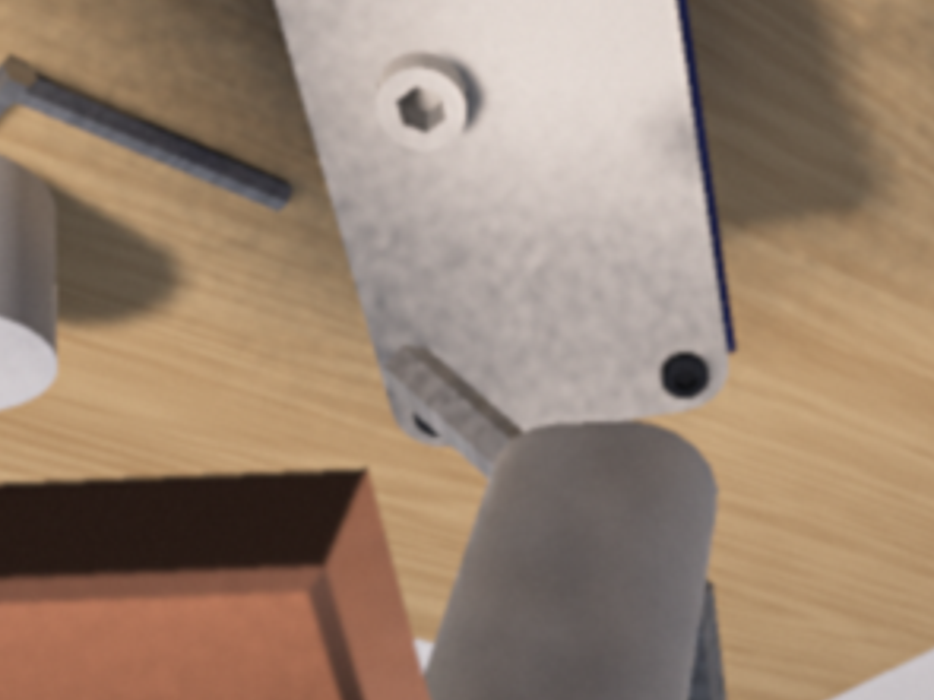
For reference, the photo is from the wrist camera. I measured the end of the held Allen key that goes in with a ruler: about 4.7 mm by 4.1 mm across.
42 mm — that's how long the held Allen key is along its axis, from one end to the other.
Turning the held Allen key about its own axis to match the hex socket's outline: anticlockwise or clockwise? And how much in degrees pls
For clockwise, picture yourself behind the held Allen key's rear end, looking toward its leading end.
1° anticlockwise
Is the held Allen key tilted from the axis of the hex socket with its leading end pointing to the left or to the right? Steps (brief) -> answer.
Leading end at (406, 366)
30 mm back along its center line: (608, 545)
If it were straight, that would be at (396, 585)
The difference has a component of 211.9 px to the right
At about 14.02 px/mm, that's 211.9 / 14.02 = 15.1 mm
Its rear end leans asin(15.1 / 30) = 30° that way, so its leading end points to the left
Answer: Left
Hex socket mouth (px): (421, 109)
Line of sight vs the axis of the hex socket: 24°
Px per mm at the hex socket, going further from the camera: 8.9
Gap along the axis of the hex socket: 53.9 mm
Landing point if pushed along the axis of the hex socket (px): (418, 102)
